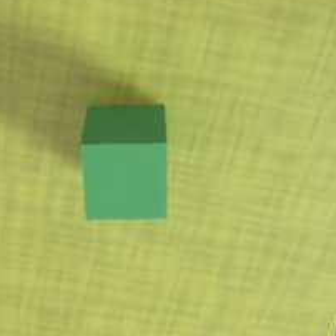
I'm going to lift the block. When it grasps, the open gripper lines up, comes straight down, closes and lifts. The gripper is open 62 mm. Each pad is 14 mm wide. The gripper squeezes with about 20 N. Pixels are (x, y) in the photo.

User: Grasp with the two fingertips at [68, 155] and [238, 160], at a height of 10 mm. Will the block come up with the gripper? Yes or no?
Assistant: Yes
